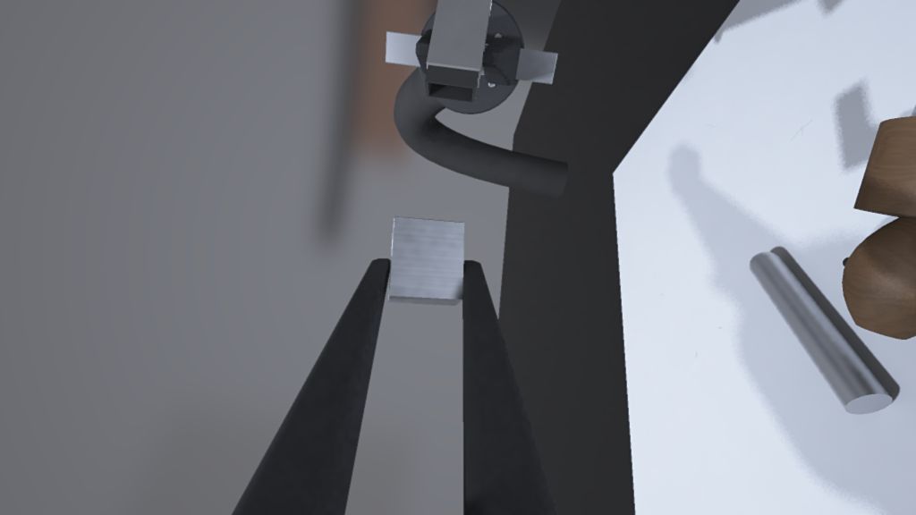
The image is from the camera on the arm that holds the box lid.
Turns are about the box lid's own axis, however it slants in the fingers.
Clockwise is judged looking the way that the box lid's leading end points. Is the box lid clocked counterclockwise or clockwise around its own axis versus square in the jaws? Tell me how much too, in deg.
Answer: clockwise, 10°
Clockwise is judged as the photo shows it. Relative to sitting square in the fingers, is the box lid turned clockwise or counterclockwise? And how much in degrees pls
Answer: clockwise, 10°
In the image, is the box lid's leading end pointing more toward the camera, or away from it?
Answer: away
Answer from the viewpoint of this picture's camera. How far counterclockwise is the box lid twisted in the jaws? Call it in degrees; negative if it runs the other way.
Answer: -10
